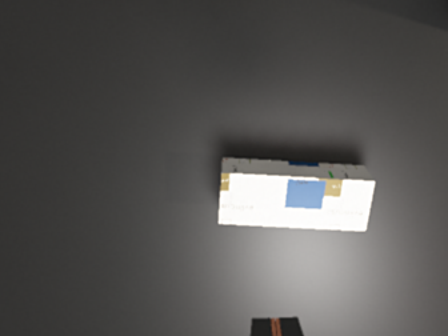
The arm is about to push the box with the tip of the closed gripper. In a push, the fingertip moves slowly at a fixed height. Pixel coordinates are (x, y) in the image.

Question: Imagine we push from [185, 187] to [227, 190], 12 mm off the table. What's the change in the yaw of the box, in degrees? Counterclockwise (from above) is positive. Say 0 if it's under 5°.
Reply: 0
